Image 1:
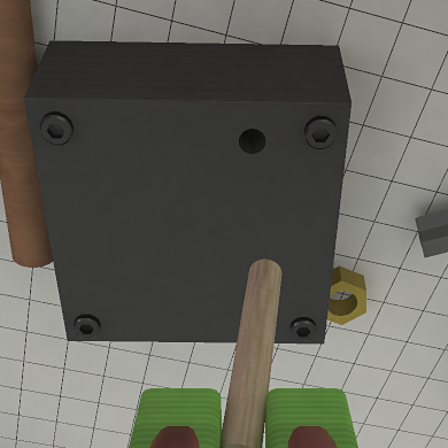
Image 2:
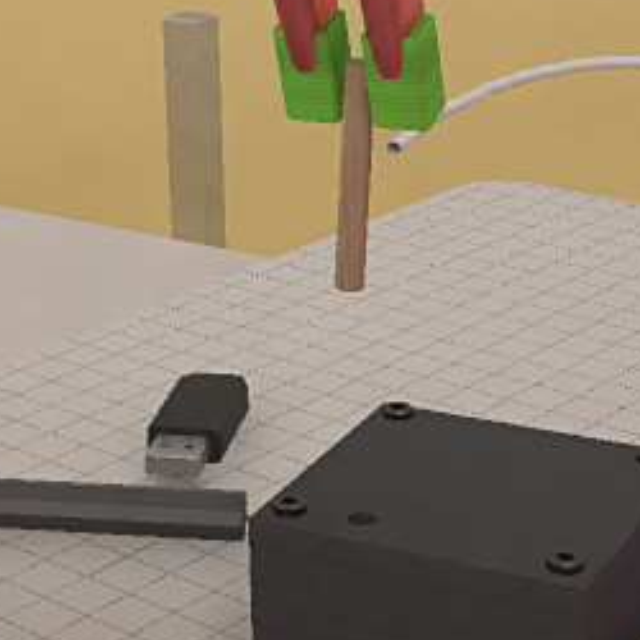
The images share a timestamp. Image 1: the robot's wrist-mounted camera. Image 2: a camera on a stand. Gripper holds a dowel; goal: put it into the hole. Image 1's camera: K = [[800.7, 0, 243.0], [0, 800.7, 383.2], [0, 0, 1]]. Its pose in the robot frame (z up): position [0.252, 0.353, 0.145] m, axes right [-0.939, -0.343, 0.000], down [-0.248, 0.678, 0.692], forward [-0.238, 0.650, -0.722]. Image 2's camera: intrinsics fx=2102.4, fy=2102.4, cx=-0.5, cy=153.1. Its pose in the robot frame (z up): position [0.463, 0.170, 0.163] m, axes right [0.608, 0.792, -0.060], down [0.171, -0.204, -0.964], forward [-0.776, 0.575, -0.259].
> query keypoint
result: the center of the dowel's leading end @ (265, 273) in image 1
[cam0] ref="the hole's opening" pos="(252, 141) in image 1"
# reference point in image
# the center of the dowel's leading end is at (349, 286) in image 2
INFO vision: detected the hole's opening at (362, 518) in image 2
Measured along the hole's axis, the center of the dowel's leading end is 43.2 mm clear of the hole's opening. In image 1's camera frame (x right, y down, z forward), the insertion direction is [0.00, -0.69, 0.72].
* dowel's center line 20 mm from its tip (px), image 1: (254, 352)
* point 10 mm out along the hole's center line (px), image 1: (252, 167)
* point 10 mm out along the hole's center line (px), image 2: (361, 466)
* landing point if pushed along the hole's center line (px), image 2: (353, 517)
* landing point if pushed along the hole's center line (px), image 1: (261, 141)
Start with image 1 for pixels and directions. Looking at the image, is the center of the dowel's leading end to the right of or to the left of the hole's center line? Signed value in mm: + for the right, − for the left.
1.7
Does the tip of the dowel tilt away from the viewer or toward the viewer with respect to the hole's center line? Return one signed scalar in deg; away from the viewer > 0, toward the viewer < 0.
4
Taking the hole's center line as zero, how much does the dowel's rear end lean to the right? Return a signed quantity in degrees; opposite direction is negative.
-5
